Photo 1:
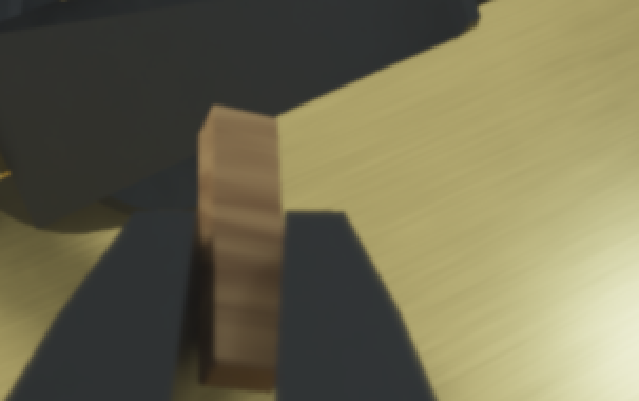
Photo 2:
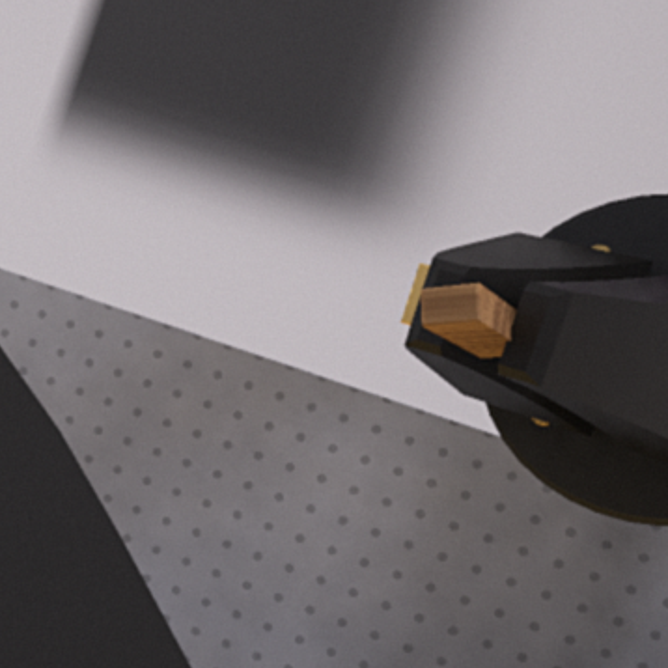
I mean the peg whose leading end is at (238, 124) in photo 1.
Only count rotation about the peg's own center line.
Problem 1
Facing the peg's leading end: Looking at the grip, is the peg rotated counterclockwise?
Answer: Yes
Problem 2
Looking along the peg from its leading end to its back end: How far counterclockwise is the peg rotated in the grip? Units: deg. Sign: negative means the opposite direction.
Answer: 22
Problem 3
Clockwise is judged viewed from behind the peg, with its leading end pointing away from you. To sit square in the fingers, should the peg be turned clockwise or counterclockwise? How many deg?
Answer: 22° counterclockwise
